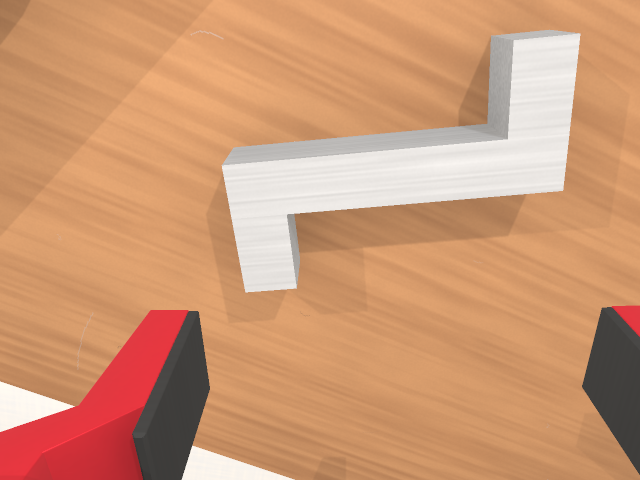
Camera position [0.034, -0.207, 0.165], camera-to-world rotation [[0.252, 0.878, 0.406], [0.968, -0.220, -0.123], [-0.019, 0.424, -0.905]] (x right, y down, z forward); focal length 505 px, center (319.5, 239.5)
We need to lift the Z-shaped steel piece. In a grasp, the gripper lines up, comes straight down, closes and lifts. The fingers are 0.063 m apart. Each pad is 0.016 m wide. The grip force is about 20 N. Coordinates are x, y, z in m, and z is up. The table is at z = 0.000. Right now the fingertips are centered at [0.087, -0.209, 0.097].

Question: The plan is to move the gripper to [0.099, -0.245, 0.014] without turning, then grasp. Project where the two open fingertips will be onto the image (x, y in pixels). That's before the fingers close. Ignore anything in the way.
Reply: [172, 246] and [360, 243]

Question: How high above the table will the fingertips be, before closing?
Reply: 0.014 m

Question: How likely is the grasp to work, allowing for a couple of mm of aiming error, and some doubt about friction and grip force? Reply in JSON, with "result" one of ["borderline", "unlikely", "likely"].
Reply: {"result": "borderline"}
